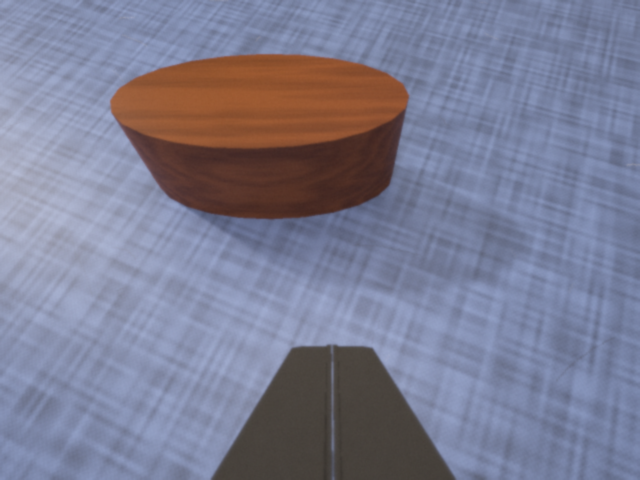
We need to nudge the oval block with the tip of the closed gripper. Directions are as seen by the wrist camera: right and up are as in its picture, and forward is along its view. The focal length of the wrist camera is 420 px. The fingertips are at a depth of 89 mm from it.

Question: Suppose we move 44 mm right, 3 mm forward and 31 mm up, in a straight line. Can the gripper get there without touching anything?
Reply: Yes.

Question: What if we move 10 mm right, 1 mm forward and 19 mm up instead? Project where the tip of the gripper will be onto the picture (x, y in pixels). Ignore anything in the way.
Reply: [381, 264]

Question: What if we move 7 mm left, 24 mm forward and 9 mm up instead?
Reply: [304, 296]
